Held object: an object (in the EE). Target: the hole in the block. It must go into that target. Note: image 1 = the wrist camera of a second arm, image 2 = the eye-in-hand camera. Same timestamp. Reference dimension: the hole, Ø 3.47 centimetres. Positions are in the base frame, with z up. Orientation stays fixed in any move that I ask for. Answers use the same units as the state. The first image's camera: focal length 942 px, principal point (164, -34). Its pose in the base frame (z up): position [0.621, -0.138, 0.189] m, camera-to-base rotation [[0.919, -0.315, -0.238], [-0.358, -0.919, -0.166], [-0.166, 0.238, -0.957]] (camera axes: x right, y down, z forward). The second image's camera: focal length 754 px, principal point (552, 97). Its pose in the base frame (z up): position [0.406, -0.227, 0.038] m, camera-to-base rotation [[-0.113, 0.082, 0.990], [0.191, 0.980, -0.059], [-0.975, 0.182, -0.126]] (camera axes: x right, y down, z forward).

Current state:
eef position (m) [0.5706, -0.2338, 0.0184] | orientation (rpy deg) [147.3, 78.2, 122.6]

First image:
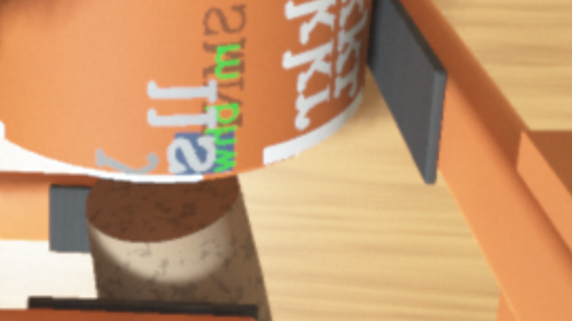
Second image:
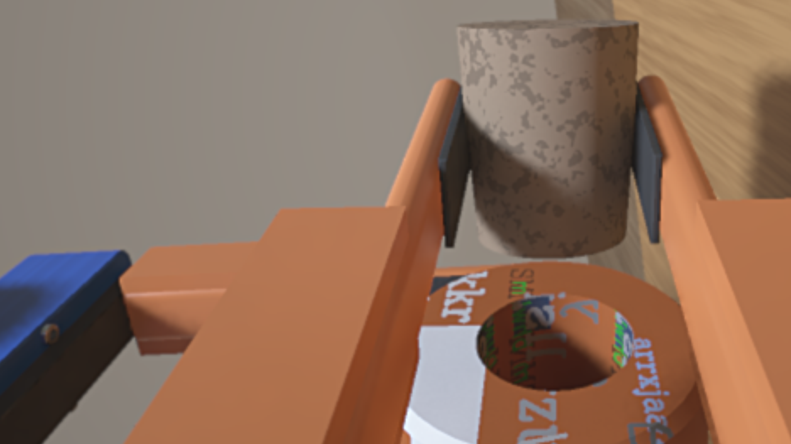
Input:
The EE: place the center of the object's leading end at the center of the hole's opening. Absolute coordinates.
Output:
[0.5813, -0.2101, 0.0212]
